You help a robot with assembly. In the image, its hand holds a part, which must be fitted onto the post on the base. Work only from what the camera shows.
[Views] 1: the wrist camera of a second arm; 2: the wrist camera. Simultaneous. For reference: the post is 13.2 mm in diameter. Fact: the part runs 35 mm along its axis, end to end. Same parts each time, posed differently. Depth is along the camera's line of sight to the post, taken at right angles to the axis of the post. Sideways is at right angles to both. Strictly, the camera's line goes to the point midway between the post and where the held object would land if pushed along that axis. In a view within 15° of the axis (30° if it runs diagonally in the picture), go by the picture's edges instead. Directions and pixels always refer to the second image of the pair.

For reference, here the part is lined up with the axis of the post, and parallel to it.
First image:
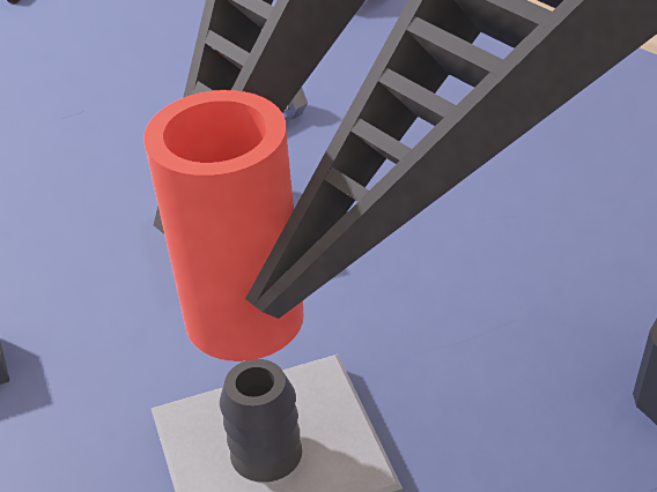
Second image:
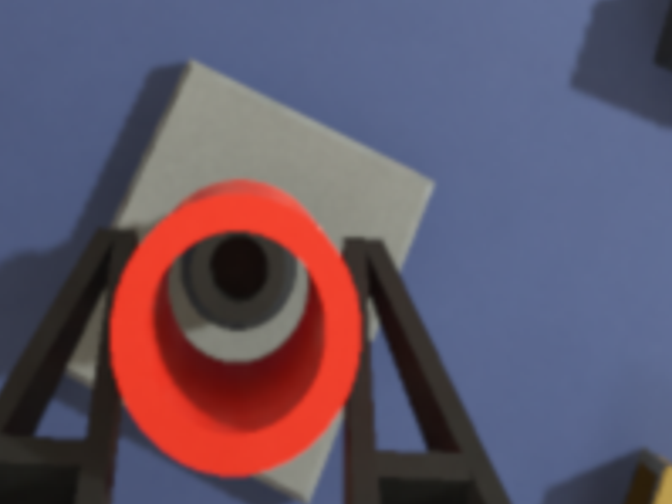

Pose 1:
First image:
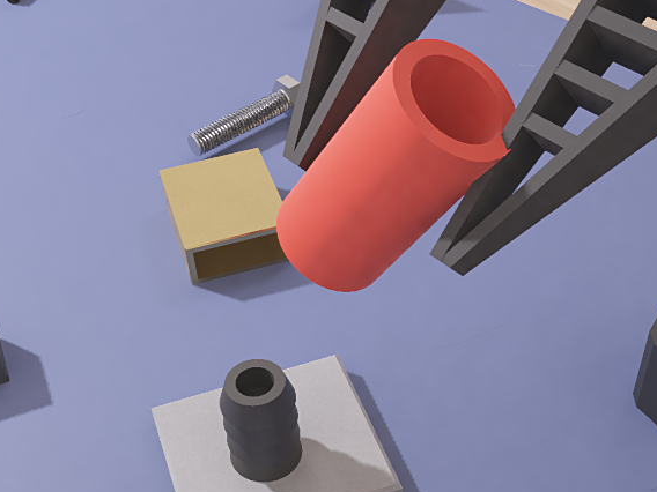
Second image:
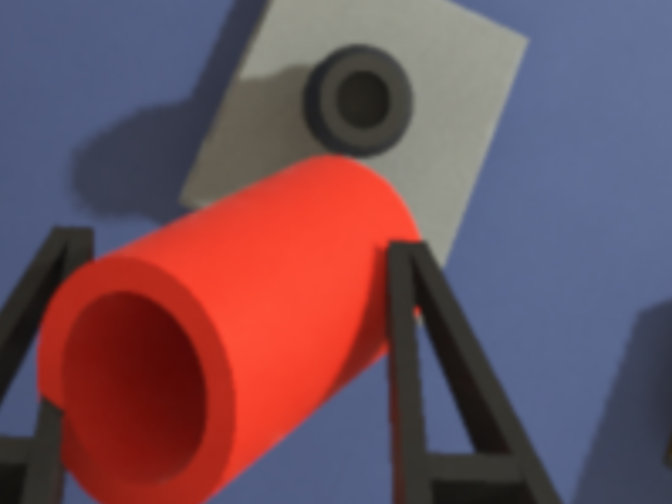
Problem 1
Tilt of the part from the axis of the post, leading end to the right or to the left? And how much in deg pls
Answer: 30° right
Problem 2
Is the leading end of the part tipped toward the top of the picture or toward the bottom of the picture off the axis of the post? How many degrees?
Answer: 11° up
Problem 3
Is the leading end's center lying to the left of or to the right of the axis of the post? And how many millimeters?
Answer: 5 mm left
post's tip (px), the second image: (363, 99)
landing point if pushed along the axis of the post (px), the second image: (325, 238)

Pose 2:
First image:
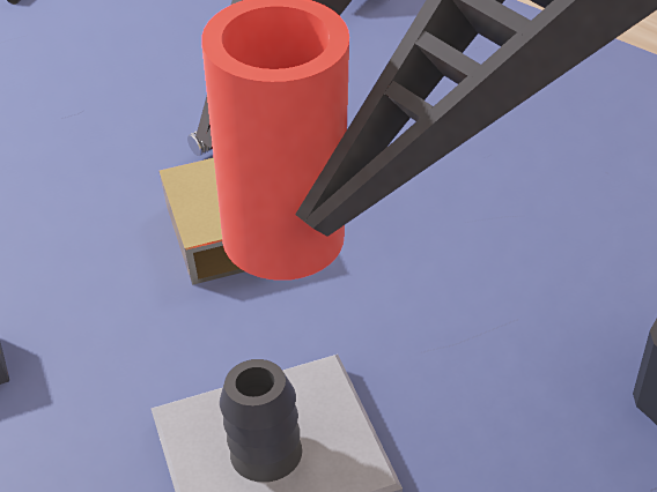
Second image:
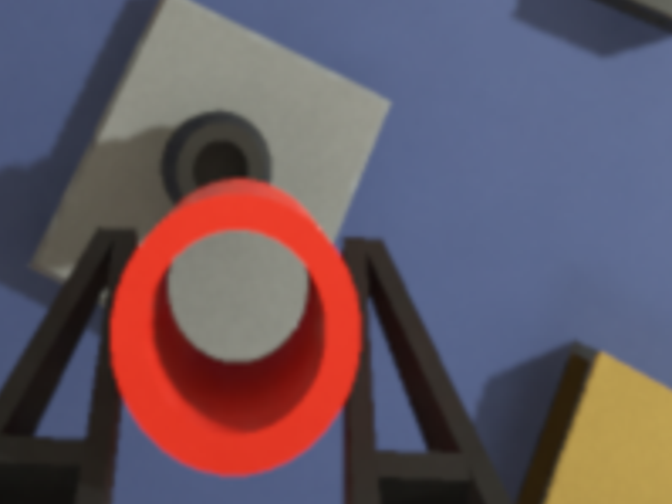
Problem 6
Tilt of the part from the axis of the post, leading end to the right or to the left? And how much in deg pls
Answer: 5° right
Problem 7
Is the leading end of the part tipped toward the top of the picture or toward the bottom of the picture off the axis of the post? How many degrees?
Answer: 0°
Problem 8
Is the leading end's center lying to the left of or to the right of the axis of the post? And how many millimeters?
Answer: 0 mm
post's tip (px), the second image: (220, 169)
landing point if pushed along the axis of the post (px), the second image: (221, 260)

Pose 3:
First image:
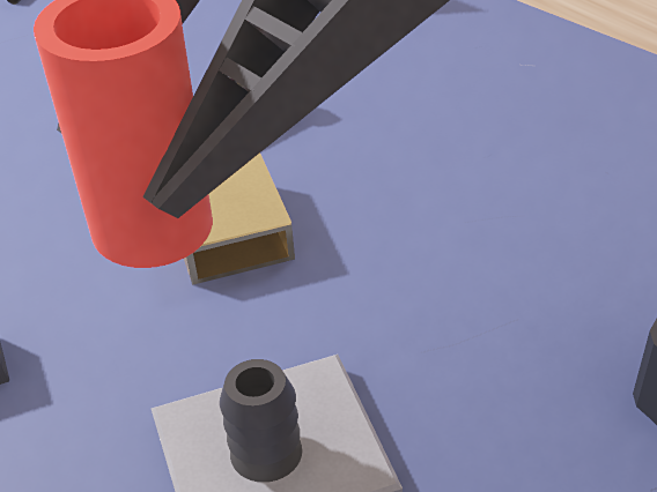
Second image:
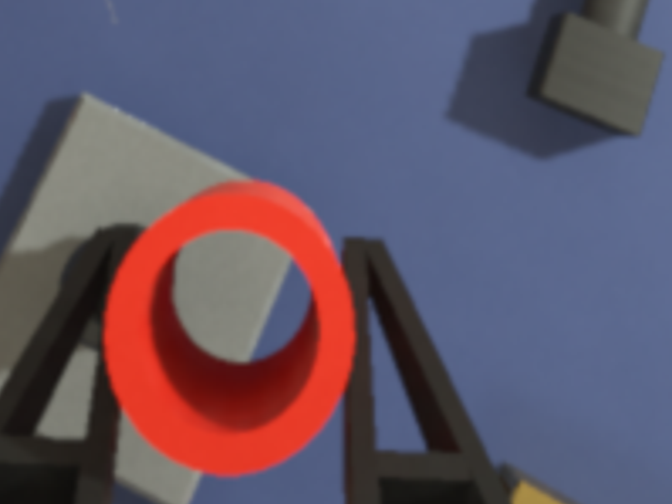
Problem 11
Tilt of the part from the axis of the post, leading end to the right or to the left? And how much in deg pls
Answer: 1° right
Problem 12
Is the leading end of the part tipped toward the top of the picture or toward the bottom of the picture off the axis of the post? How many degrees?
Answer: 0°
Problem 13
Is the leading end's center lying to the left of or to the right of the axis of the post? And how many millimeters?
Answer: 15 mm right
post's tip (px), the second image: (110, 295)
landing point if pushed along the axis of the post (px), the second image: (242, 259)

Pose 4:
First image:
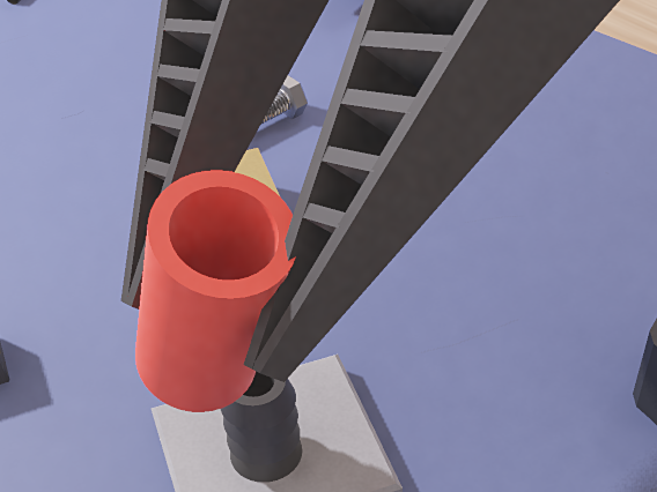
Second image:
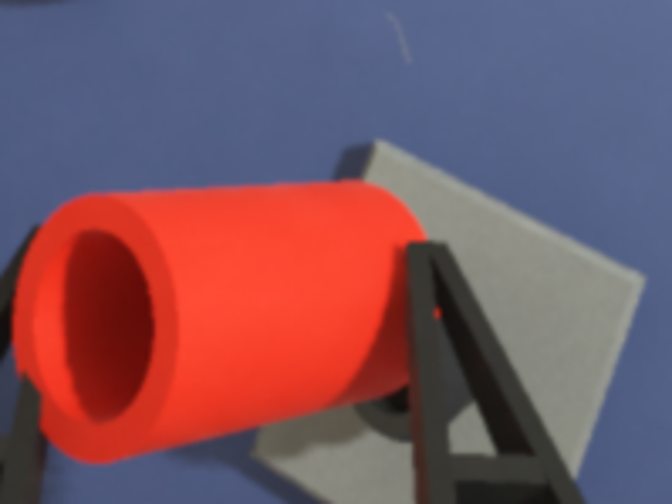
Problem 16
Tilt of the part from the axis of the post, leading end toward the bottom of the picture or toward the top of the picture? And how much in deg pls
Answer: 9° down
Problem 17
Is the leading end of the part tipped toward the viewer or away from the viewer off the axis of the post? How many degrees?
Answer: 19° toward
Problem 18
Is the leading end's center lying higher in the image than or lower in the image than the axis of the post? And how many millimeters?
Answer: 9 mm higher
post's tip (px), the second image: (393, 378)
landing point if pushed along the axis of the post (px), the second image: (394, 273)

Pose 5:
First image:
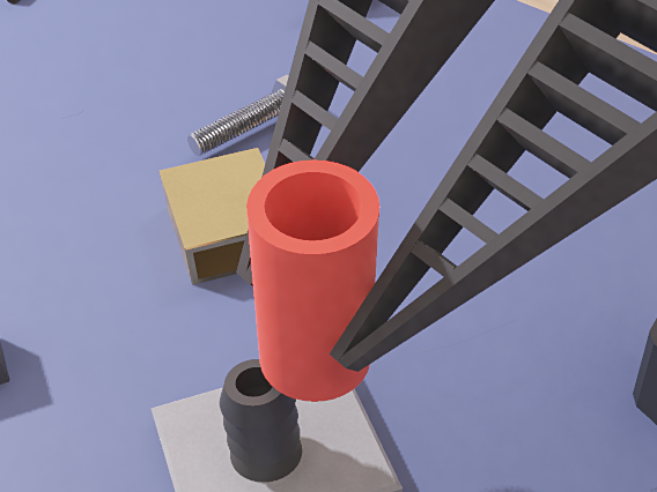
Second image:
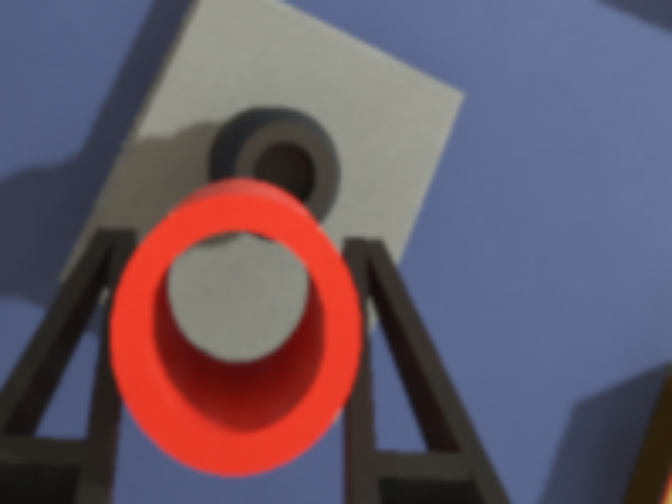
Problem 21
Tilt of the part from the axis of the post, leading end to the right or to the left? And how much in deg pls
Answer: 6° right
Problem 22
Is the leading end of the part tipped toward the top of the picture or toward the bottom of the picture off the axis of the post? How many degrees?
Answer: 1° down
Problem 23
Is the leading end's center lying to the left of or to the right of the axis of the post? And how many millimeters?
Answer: 5 mm left
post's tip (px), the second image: (284, 175)
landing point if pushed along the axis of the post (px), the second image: (236, 279)
